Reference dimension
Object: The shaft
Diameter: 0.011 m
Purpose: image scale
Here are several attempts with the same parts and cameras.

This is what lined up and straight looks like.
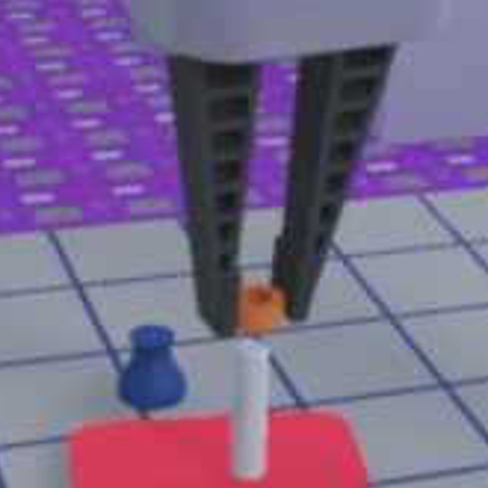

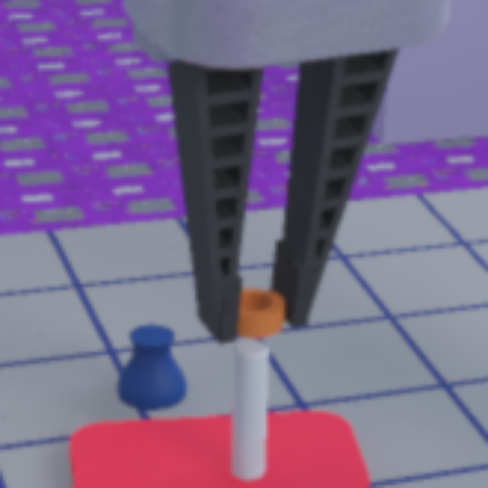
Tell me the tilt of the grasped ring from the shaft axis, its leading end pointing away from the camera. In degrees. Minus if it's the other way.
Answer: 0
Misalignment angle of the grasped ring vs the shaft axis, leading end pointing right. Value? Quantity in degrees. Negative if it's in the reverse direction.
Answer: 0
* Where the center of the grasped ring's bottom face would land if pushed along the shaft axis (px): [252, 347]
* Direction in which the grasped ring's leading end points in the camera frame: [-0.07, 0.88, 0.48]

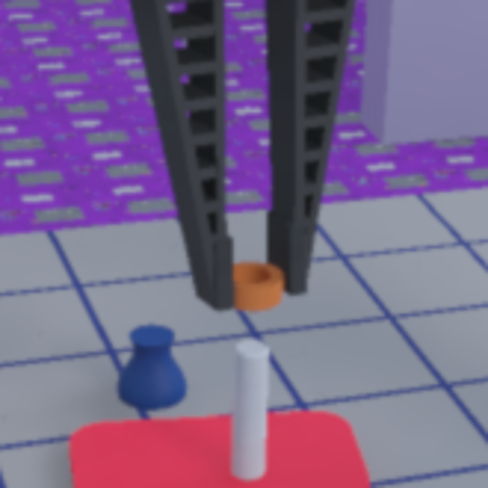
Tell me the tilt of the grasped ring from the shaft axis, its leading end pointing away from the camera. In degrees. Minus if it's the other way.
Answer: 0
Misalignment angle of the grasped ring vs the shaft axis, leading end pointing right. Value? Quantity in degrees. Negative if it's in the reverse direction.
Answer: 0
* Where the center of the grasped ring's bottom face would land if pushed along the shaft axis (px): [249, 346]
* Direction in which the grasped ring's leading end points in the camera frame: [-0.07, 0.88, 0.48]

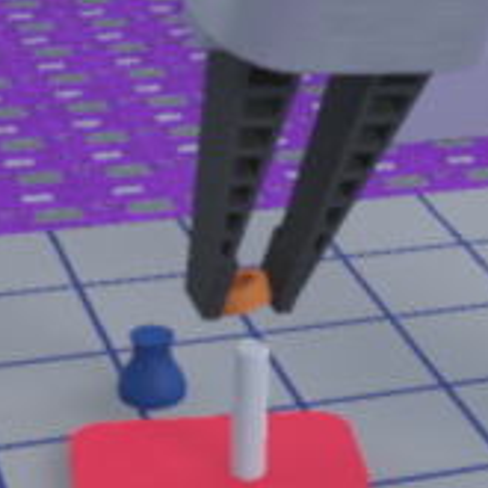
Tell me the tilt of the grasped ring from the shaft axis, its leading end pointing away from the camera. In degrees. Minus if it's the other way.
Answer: -6
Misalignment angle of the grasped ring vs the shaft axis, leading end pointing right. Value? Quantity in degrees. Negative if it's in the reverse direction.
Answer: +15
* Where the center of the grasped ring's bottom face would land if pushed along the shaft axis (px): [240, 339]
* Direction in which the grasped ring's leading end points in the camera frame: [0.19, 0.90, 0.40]

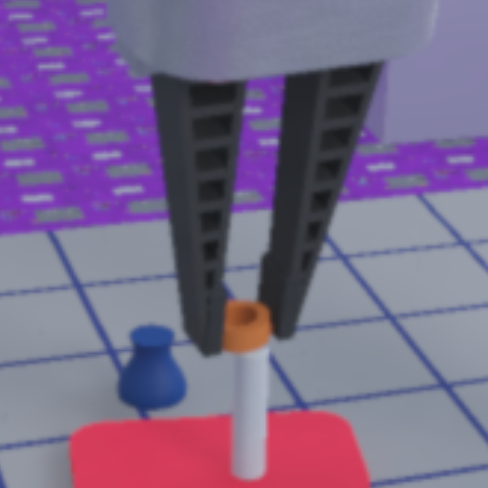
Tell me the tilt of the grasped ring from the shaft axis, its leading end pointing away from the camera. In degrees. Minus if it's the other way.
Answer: +4
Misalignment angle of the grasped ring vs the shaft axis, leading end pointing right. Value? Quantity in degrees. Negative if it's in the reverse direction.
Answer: +3
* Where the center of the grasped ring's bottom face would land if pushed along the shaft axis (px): [239, 355]
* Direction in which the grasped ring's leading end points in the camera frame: [-0.02, 0.84, 0.55]

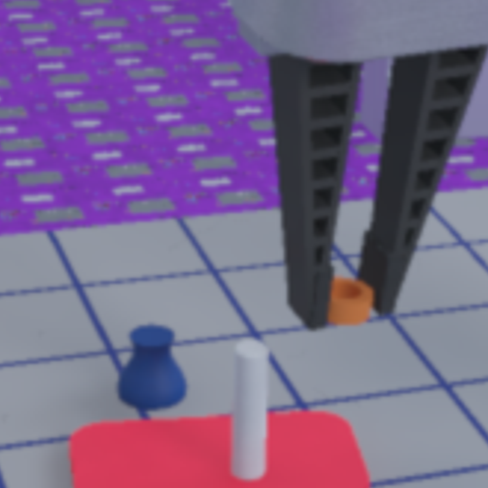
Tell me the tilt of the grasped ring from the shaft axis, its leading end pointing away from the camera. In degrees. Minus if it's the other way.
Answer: 0
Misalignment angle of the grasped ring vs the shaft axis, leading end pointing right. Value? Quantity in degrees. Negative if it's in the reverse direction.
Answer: -4
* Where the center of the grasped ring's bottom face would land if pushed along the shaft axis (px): [339, 330]
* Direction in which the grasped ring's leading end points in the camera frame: [-0.14, 0.87, 0.47]

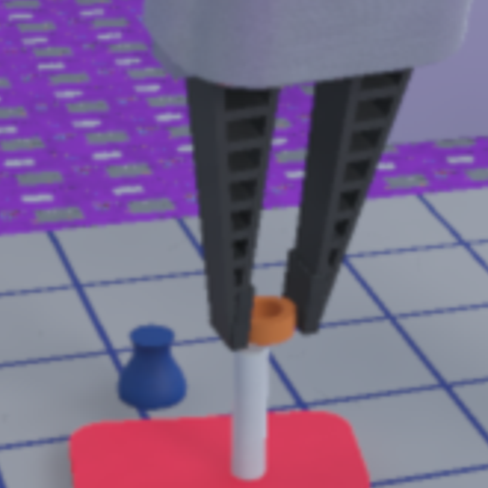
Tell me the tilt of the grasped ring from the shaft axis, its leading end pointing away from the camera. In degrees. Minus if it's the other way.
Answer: +1
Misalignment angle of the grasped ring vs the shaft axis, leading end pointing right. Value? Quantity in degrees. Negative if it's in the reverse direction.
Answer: +3
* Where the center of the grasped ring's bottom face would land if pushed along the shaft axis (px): [264, 343]
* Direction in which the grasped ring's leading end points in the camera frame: [-0.02, 0.87, 0.50]
